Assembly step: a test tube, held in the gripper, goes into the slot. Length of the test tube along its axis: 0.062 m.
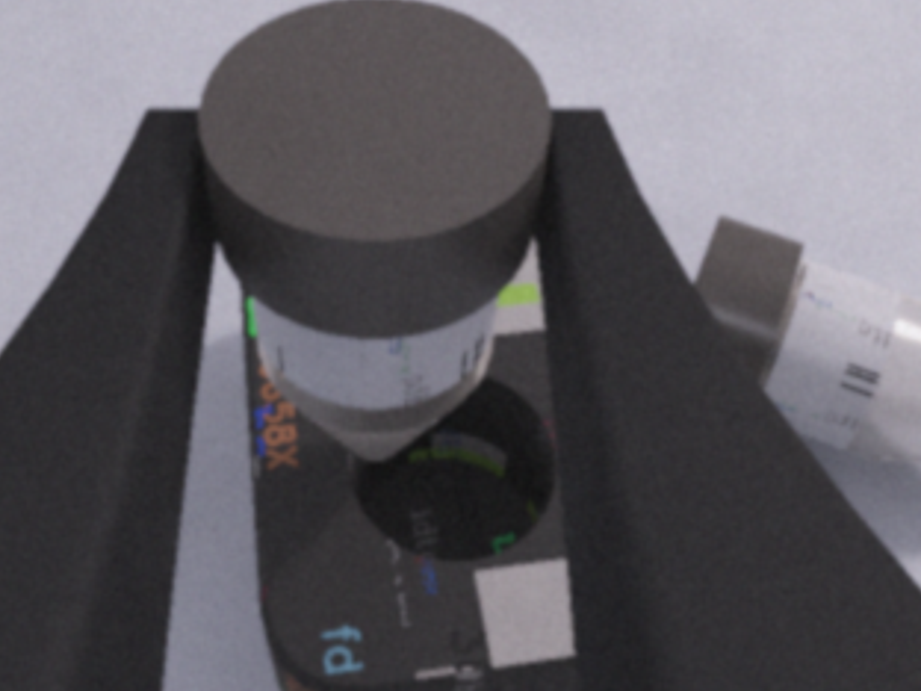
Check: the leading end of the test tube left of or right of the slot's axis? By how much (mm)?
10.6 mm left
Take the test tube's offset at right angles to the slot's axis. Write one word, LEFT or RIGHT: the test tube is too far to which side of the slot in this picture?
LEFT
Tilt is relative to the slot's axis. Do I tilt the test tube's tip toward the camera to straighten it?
No.
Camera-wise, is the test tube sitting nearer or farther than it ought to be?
farther
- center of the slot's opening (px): (452, 459)
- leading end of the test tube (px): (375, 437)
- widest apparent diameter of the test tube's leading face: 51 px
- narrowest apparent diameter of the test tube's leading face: 45 px
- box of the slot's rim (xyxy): [348, 369, 555, 561]
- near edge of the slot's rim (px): (452, 561)
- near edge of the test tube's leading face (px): (374, 461)
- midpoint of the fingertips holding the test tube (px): (376, 155)
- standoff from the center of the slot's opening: 4.1 mm
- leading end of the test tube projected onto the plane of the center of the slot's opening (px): (375, 451)
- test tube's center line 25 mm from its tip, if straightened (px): (372, 336)
